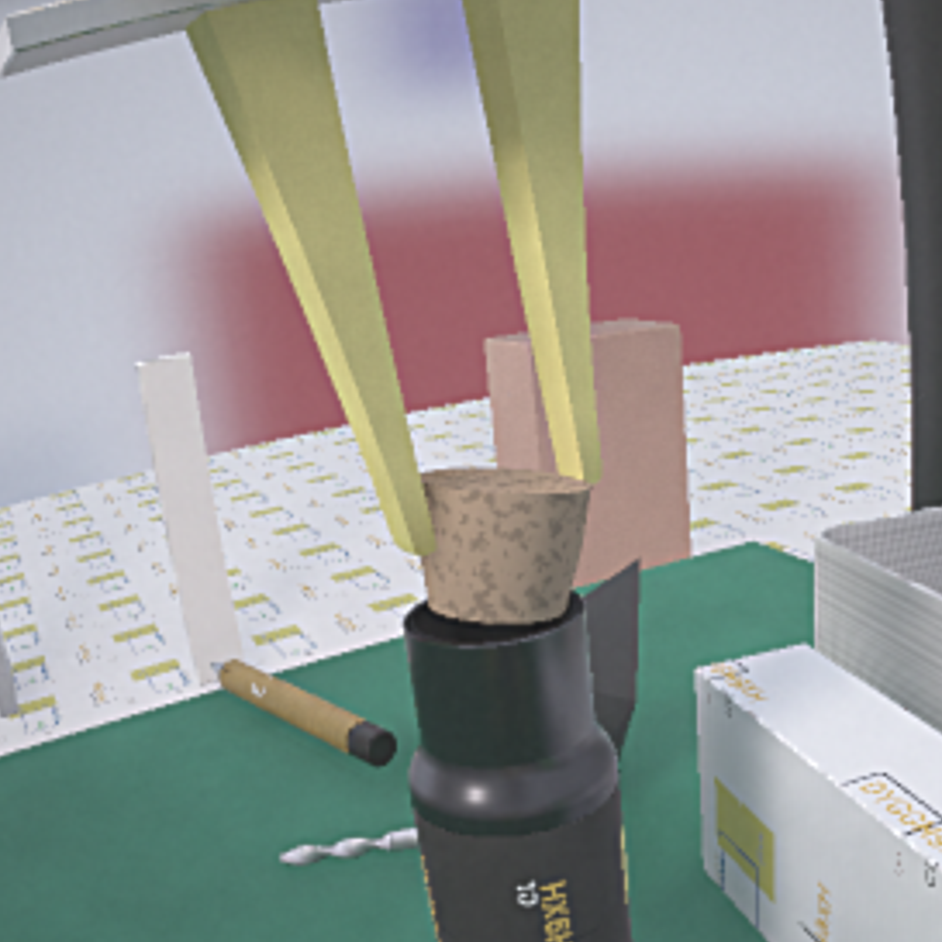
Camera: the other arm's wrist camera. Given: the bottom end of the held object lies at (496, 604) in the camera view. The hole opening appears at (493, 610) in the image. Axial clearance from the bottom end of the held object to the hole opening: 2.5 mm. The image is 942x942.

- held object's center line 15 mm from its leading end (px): (500, 527)
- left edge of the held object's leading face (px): (428, 602)
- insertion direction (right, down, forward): [0.06, 0.90, 0.42]
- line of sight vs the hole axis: 70°
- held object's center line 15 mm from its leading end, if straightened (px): (488, 529)
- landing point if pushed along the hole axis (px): (498, 616)
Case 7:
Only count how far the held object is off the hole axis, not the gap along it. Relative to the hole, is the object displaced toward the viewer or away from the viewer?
Toward the viewer
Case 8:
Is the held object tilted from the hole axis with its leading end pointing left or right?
left
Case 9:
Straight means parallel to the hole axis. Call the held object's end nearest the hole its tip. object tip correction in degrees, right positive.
9
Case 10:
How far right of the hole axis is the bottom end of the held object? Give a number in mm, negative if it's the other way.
0.8
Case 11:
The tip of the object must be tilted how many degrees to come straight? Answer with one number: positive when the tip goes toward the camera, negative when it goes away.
-5°
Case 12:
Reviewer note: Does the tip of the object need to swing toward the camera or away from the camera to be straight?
The tip needs to swing 5° away from the camera.
